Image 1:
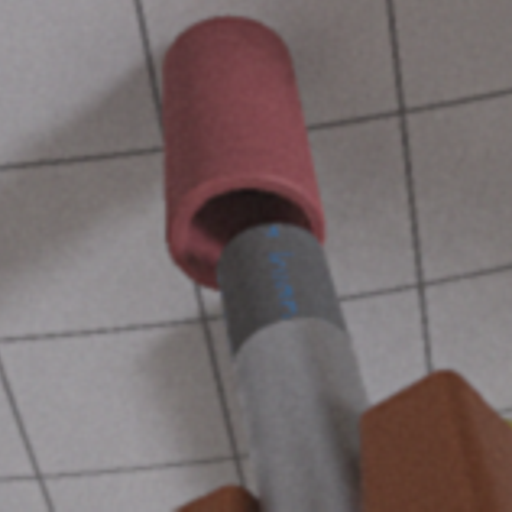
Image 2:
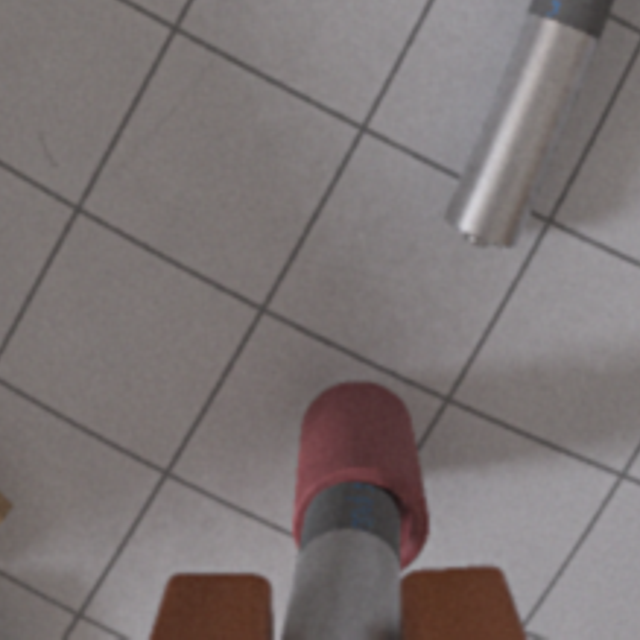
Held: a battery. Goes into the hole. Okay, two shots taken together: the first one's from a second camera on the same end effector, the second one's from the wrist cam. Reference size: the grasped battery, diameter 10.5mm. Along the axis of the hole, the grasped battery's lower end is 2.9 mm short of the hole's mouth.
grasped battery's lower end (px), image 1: (270, 263)
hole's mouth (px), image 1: (246, 238)
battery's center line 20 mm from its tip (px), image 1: (305, 406)
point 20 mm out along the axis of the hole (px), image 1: (262, 376)
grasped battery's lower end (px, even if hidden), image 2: (352, 522)
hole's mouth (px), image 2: (361, 528)
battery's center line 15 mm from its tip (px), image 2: (347, 577)
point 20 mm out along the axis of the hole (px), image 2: (364, 610)
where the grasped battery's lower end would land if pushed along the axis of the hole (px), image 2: (352, 512)
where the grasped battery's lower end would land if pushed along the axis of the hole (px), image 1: (268, 245)
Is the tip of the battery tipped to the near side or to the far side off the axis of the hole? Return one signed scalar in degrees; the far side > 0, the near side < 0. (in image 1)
-1
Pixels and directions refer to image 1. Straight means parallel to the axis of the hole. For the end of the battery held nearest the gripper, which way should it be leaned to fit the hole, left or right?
left
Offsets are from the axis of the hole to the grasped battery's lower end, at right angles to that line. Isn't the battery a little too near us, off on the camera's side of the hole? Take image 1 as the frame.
No
